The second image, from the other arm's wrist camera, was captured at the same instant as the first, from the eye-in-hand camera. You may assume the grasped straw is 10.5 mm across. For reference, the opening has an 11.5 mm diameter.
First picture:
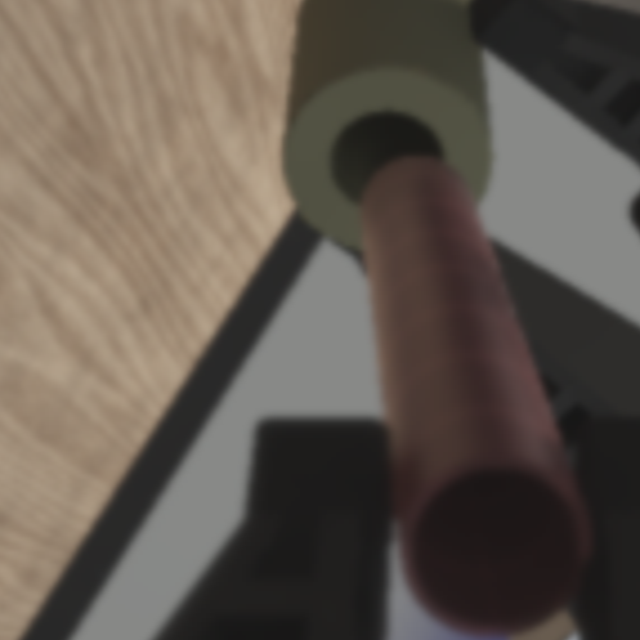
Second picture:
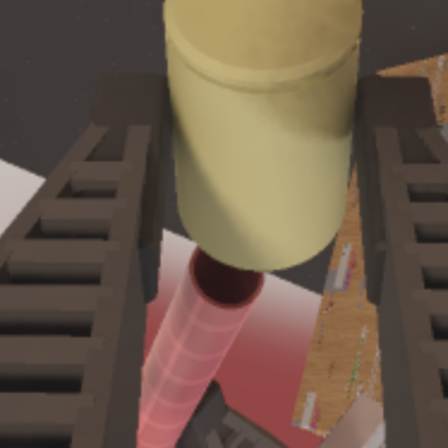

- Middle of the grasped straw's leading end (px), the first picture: (417, 212)
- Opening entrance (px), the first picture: (387, 162)
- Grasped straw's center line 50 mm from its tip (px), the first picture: (460, 396)
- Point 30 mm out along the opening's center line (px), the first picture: (385, 327)
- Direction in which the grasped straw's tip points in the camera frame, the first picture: [-0.09, -0.17, 0.98]
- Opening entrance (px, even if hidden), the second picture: (261, 196)
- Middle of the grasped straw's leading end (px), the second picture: (227, 270)
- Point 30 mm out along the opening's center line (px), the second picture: (260, 326)
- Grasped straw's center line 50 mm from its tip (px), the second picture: (163, 399)
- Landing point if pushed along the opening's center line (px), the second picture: (225, 195)
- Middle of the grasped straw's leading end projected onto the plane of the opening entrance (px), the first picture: (416, 130)
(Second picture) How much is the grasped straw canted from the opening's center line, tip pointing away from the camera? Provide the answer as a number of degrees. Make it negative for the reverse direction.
-8
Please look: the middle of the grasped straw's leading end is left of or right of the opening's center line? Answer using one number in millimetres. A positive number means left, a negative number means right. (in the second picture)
5
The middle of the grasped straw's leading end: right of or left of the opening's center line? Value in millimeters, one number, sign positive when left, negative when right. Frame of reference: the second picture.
5
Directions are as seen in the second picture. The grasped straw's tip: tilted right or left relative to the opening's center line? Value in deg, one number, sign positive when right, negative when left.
13
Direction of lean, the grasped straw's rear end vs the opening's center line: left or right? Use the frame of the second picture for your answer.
Left
